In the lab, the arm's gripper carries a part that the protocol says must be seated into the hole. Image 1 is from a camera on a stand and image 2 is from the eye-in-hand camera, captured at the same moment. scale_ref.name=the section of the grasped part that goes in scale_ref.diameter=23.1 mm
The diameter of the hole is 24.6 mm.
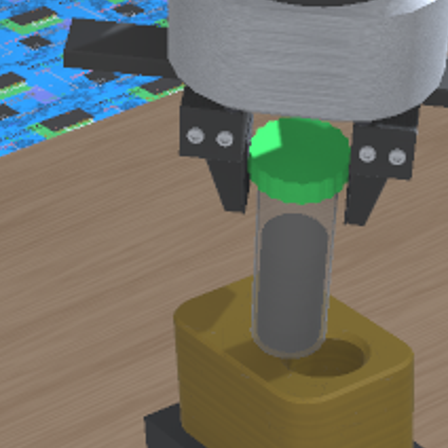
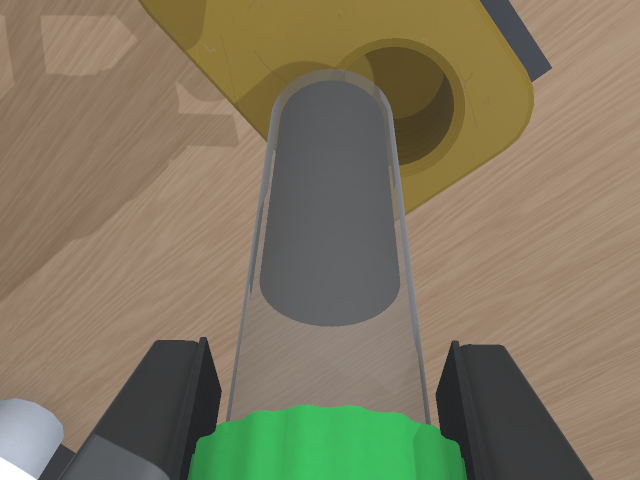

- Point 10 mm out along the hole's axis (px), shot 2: x=390, y=130

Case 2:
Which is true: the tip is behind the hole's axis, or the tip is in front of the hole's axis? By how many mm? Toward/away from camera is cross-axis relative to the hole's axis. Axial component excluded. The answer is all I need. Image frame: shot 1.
Behind, 1.2 mm
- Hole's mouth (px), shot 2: x=391, y=113
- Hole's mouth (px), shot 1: x=325, y=353
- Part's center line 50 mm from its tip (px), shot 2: x=329, y=346
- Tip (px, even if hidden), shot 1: x=288, y=333
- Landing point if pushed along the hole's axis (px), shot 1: x=288, y=352

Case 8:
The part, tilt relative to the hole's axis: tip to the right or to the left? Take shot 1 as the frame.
Left

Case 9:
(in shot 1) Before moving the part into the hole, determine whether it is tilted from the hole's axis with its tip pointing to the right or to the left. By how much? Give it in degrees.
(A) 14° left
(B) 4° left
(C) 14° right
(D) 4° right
B
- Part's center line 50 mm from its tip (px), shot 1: x=296, y=210
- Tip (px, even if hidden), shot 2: x=331, y=122

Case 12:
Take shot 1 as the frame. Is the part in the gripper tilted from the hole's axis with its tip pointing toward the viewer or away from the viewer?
Away
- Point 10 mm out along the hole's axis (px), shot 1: x=324, y=325
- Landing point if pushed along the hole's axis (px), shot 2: x=335, y=110
